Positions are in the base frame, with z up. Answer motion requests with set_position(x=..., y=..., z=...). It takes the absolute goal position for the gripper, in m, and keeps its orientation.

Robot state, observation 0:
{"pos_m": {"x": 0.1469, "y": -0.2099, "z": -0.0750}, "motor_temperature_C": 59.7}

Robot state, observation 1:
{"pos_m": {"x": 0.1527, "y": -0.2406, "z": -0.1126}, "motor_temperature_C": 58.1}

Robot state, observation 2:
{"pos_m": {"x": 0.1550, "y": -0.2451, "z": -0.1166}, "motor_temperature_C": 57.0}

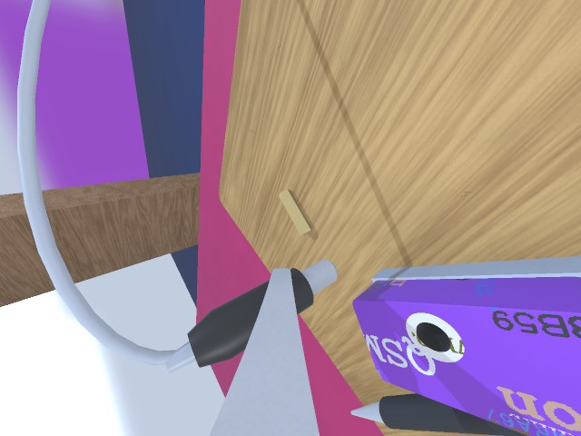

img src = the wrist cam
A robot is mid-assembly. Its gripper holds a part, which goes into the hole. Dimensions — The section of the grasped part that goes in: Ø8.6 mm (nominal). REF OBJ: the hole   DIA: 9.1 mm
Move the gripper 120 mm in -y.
set_position(x=0.1550, y=-0.3651, z=-0.1166)
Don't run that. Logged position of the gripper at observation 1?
{"x": 0.1527, "y": -0.2406, "z": -0.1126}
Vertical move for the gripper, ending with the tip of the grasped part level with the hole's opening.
set_position(x=0.1550, y=-0.2451, z=-0.1234)
